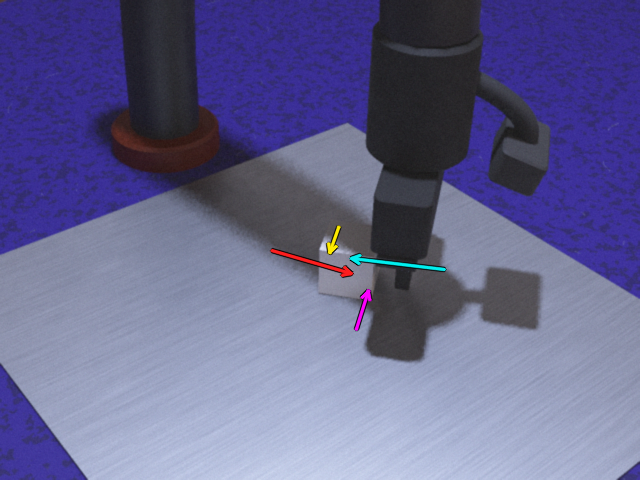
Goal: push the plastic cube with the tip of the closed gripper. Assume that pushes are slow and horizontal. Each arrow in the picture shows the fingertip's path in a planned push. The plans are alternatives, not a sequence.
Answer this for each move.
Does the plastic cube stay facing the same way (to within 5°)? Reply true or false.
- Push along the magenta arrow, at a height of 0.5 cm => false
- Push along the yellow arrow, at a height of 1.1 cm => false
